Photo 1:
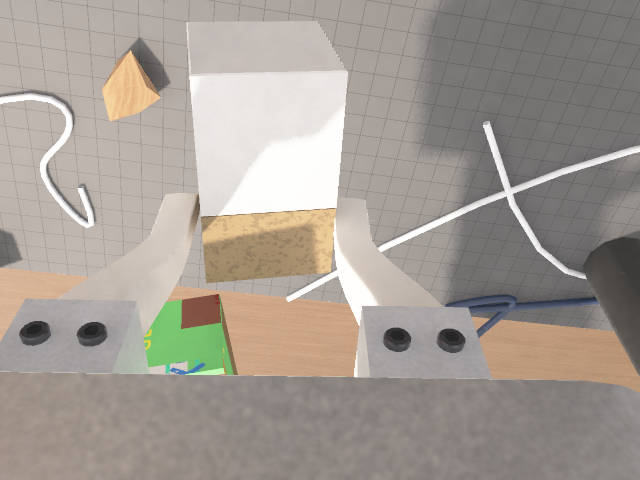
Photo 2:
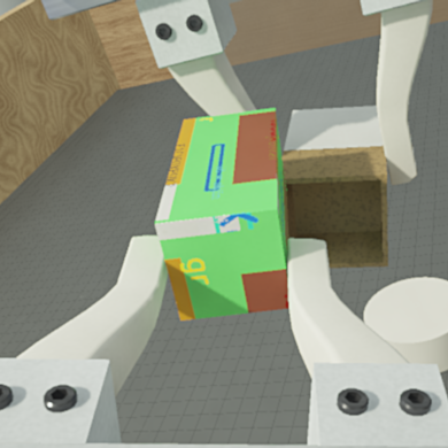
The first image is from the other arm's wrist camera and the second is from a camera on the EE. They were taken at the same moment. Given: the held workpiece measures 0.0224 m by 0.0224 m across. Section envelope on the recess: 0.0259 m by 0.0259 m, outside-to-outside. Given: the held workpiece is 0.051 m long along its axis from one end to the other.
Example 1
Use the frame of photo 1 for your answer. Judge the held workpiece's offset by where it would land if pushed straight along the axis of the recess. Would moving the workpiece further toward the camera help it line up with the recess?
No

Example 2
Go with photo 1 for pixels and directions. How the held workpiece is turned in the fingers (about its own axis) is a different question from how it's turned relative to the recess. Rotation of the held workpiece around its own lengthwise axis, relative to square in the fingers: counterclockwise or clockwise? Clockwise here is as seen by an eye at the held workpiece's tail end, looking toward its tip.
counterclockwise

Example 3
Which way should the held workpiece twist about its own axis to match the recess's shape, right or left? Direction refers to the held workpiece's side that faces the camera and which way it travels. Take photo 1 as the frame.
right

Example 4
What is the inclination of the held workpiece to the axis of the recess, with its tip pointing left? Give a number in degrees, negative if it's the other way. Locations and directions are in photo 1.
7

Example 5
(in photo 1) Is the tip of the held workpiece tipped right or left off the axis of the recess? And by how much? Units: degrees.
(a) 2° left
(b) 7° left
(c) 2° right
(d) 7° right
b

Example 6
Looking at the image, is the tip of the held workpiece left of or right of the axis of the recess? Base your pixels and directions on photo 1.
left
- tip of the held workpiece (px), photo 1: [169, 336]
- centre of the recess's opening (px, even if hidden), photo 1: [262, 239]
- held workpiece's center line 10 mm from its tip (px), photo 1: [179, 366]
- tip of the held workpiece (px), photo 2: [236, 156]
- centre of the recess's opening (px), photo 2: [334, 224]
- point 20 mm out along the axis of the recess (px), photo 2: [331, 265]
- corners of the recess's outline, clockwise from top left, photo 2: [283, 184], [381, 179], [383, 262], [291, 265]
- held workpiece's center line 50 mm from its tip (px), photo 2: [226, 264]
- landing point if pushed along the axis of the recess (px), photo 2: [240, 146]
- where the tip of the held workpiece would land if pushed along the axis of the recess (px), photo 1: [166, 317]
